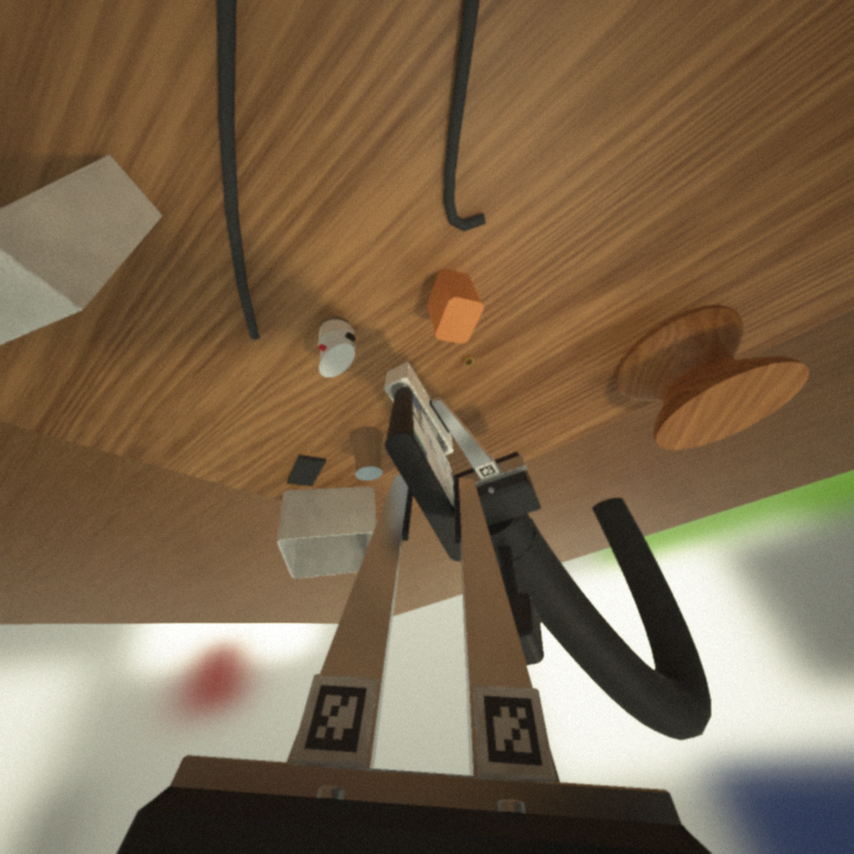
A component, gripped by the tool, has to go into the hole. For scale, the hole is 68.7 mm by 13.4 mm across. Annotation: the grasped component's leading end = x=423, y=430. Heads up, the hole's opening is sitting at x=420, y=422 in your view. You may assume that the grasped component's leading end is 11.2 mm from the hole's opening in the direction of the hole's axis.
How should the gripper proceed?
Tilt the component's back end 2° left and 18° away from the camera, pivoting on its leading end. Shift the component 1.8 mm left and 0.8 mm away from the camera. Then slide it straight in.
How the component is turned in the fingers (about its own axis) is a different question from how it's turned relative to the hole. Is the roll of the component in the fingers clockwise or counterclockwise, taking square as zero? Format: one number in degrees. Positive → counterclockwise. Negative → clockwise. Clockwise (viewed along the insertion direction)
29
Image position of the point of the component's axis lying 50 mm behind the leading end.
x=427, y=459
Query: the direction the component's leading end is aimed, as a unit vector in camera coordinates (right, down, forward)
[-0.05, -0.30, 0.95]
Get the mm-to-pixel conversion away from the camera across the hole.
1.1
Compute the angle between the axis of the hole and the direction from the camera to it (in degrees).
35°
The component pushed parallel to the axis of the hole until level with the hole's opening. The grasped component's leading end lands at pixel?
x=423, y=421
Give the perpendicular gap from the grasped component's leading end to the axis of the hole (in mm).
2.0 mm
